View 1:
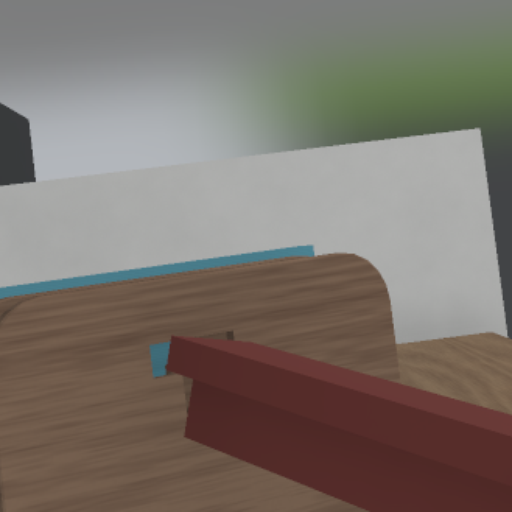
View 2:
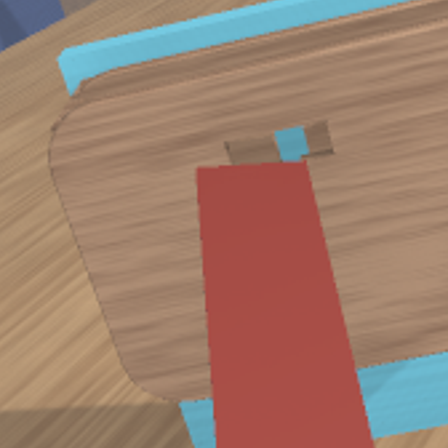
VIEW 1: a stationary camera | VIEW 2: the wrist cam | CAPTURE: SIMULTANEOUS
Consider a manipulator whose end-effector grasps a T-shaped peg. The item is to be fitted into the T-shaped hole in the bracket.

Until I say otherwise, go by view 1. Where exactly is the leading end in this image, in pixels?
(200, 386)
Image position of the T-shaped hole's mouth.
(197, 385)
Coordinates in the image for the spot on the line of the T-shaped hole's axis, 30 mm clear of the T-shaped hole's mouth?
(278, 393)
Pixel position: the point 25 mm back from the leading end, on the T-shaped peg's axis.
(286, 415)
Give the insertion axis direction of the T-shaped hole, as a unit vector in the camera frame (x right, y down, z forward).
[-0.51, 0.11, 0.85]
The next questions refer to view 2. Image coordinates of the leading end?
(252, 206)
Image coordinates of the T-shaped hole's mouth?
(287, 178)
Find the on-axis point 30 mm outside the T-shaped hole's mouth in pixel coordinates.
(279, 257)
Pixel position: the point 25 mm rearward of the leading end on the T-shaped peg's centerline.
(265, 297)
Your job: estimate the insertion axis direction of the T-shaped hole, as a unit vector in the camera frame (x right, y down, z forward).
[0.00, -0.44, 0.90]
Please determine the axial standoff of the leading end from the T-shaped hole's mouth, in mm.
11.5
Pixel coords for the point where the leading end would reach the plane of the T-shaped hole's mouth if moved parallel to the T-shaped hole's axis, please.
(256, 179)
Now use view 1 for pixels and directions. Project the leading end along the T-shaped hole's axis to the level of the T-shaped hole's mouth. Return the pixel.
(172, 383)
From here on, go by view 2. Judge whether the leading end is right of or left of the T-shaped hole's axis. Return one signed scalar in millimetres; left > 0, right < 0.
+5.3
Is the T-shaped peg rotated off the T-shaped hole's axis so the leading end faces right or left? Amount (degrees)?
9 deg left
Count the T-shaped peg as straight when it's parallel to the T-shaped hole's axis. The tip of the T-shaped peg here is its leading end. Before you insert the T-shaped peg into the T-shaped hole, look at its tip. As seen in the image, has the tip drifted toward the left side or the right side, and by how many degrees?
The left side, 9 degrees
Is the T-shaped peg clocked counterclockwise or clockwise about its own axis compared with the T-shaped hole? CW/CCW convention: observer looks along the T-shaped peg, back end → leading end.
clockwise
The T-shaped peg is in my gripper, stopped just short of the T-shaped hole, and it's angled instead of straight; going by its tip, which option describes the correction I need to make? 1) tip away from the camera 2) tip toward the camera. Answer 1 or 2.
1
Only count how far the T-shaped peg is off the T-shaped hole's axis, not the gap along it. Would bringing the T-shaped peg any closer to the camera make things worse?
No
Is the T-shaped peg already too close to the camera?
No
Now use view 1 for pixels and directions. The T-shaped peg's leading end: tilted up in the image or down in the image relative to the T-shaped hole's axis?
up
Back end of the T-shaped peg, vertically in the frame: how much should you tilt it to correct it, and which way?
8°, up
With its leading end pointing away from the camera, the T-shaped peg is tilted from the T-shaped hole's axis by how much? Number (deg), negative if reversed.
-8
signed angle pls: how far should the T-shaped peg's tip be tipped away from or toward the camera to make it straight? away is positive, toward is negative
+8°
